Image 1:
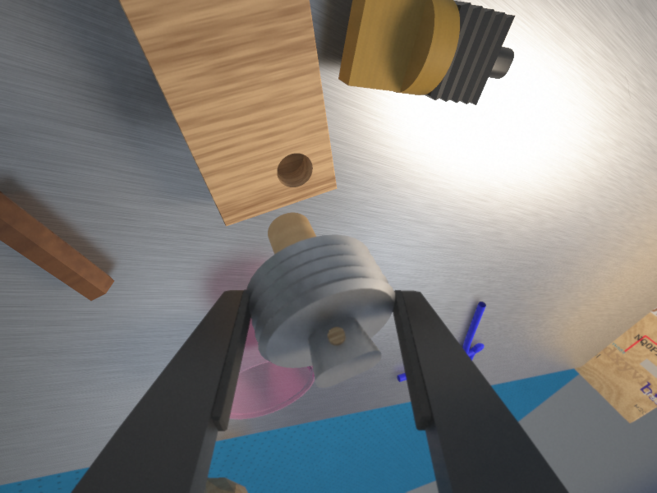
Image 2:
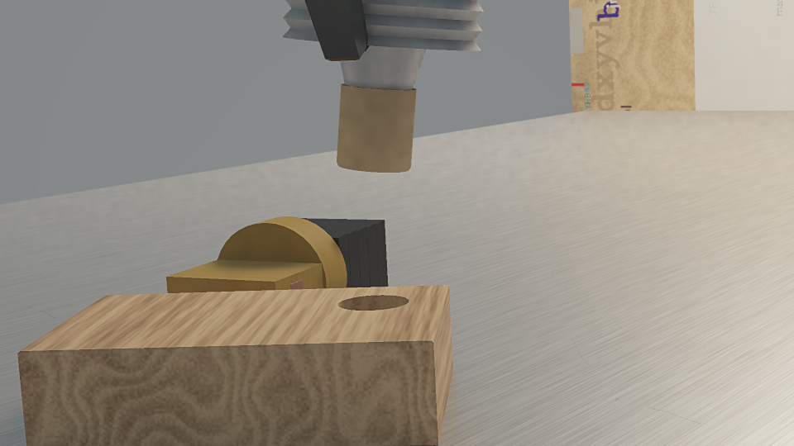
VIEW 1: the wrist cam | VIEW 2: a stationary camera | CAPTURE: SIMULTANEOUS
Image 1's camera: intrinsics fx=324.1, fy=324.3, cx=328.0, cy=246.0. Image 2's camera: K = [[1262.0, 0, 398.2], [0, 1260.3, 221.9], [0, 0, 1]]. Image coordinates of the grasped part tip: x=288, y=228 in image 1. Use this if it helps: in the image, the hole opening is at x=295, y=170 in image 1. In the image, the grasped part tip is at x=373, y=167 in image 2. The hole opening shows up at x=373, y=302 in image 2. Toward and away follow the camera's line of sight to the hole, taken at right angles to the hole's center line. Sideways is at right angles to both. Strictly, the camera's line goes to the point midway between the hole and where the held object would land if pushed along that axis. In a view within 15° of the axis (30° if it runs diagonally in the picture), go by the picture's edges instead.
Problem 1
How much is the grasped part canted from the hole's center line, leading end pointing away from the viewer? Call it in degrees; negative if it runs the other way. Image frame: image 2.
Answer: 1
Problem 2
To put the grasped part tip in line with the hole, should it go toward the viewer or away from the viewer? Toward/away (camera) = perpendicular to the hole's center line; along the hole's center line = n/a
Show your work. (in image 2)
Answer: Image 2: leading end at x=373, y=167, hole at x=373, y=302
Image 1: leading end at x=288, y=228, hole at x=295, y=170
Let g be the gap along the axis, d the offset away from image 2's camera, and s the offset to the right in image 2
s ≈ 1.4 mm
In image 2 it looks 24.4 mm out along the axis: 0.98 g + 0.21 d = 24.4
In image 1 it looks -11.4 mm across the axis (right is positive): 0.99 d - 0.16 s = -11.4
Solving: g = 27.3 mm, d = -11.3 mm
=> away
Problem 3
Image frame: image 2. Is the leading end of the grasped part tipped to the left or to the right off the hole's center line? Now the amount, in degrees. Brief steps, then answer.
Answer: Leading end at x=373, y=167
20 mm back along its center line: x=380, y=56
If it were straight, that would be at x=367, y=56
The difference has a component of 13.0 px to the right
At about 5.6 px/mm, that's 13.0 / 5.6 = 2.3 mm
Its rear end leans asin(2.3 / 20) = 7° that way, so its leading end points to the left
=> left, 7°
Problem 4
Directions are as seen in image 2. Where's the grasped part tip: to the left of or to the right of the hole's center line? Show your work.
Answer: Leading end at x=373, y=167, hole at x=373, y=302
Gap along the axis ≈ 27.4 mm
Pushed straight in, it lands at x=381, y=315
Its miss has a component of 7.4 px to the right
Scale that way ≈ 5.3 px/mm
Offset = 7.4 / 5.3 = 1.4 mm
=> right
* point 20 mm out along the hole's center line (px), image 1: x=312, y=198
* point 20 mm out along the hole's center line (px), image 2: x=367, y=200
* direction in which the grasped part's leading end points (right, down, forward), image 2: [-0.07, 0.98, 0.17]
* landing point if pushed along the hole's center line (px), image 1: x=268, y=186
